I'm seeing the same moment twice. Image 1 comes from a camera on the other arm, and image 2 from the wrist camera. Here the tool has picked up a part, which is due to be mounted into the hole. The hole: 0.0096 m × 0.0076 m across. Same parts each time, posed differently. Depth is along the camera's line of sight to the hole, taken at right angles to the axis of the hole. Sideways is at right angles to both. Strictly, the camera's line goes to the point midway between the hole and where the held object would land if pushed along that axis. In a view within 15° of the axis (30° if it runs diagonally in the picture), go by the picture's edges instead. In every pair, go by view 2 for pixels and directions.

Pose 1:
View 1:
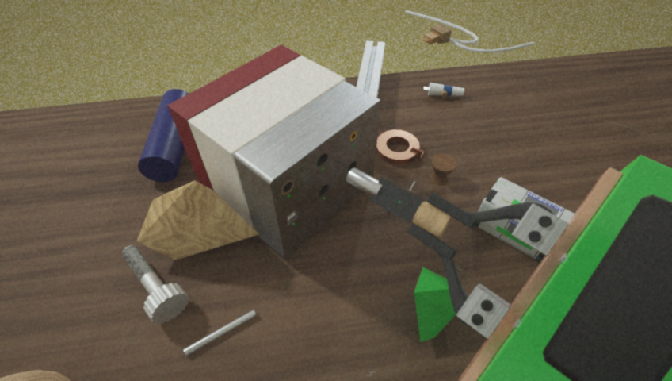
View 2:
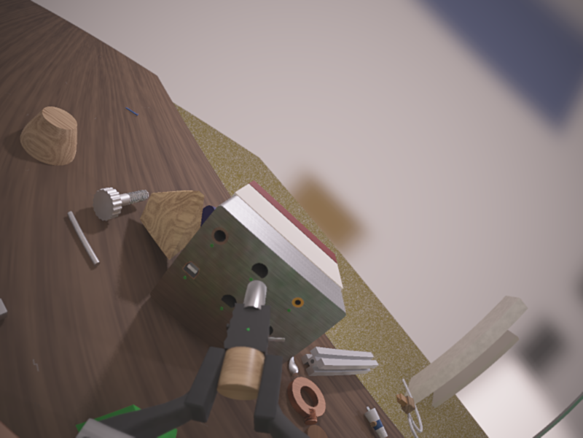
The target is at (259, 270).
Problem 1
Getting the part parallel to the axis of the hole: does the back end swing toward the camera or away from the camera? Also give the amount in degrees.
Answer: 2° toward
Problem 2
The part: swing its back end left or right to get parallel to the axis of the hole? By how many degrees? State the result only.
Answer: 5° left
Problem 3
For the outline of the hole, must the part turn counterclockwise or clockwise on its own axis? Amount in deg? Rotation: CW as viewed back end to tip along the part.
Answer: 39° clockwise
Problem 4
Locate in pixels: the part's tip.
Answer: (257, 288)

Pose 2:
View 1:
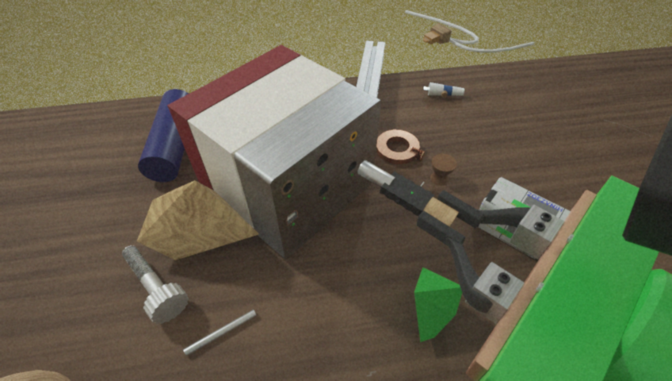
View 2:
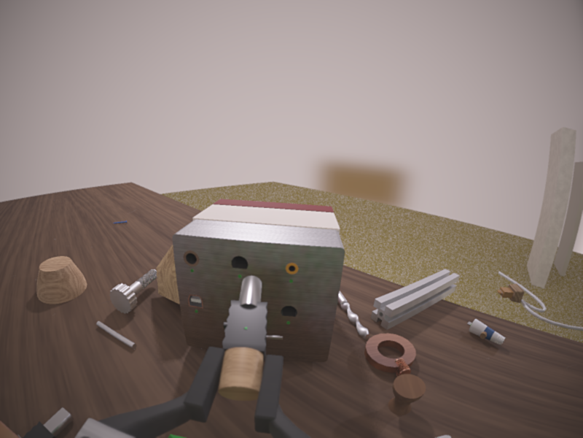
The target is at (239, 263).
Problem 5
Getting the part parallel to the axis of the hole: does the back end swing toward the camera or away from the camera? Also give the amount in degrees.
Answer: 3° toward
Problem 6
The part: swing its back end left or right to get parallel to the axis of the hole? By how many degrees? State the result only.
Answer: 8° left
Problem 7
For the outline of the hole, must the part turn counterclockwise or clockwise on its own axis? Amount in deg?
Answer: 1° counterclockwise
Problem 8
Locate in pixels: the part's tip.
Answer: (252, 283)

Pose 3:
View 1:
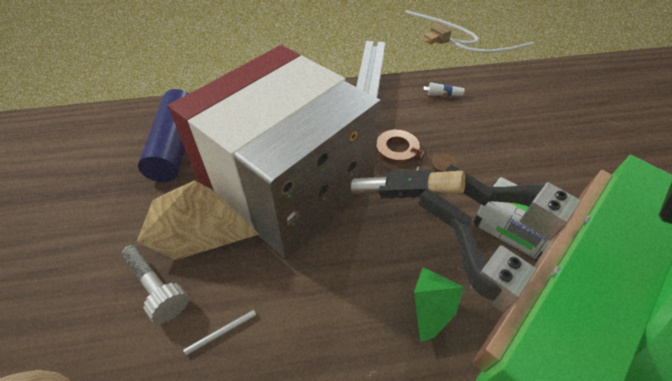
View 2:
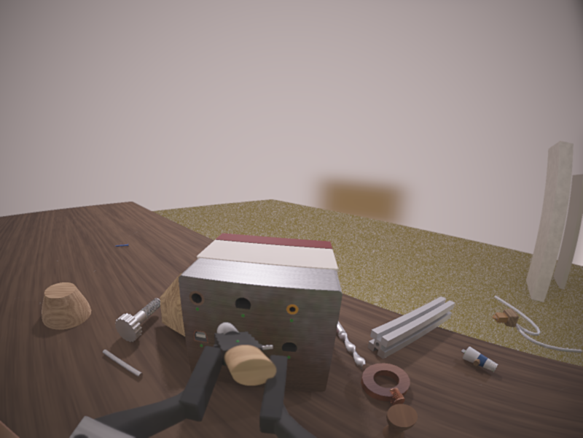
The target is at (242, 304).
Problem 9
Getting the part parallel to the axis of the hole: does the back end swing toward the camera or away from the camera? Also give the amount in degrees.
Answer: 31° away
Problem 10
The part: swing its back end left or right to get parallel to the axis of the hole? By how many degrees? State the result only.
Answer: 12° left
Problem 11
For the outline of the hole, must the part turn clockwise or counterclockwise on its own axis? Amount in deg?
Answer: 1° clockwise
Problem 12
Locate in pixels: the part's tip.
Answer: (226, 331)

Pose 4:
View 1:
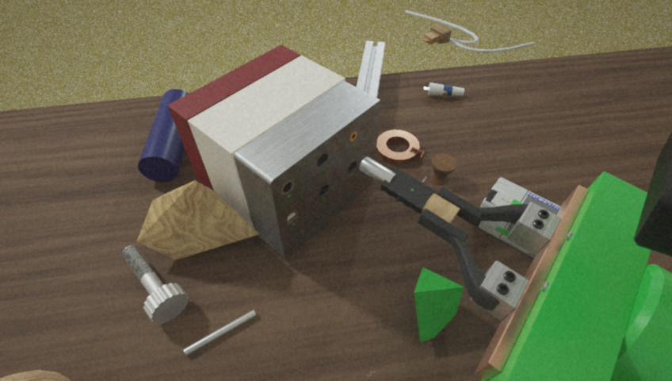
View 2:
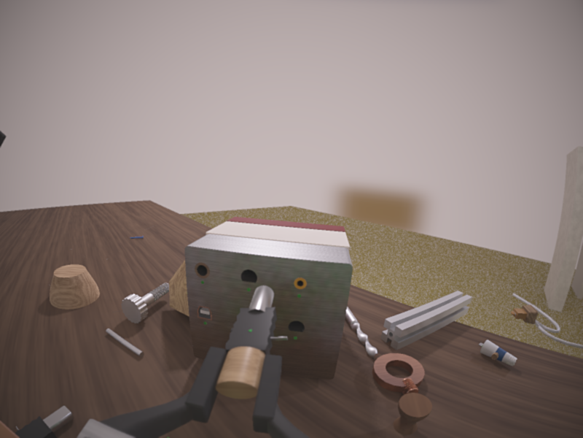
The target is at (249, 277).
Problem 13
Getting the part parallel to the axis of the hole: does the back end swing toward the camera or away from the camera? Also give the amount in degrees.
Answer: 2° toward
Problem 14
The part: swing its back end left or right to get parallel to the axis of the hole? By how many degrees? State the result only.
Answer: 6° left
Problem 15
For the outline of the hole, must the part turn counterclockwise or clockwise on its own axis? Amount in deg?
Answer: 9° clockwise
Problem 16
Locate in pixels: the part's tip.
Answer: (264, 293)

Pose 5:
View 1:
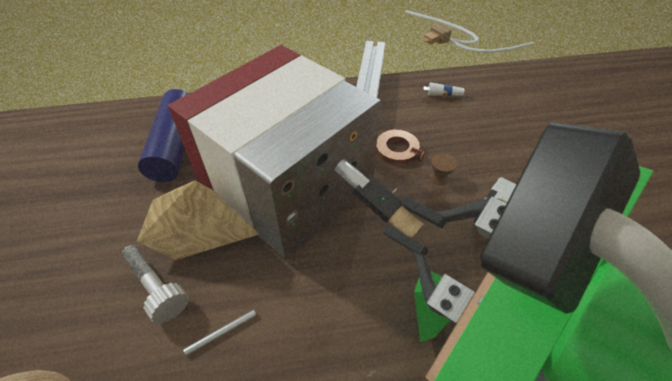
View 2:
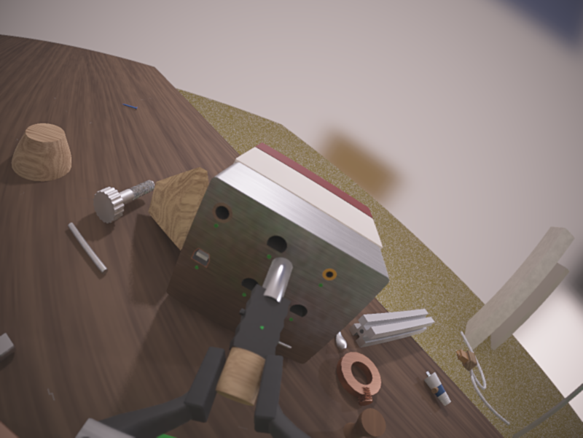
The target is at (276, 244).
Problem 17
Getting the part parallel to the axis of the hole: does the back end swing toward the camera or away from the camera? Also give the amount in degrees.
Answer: 16° toward
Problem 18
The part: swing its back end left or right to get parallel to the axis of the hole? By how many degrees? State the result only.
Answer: 2° right
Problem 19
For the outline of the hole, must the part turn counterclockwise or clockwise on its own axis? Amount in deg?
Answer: 0°
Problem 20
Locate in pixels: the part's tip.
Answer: (282, 264)
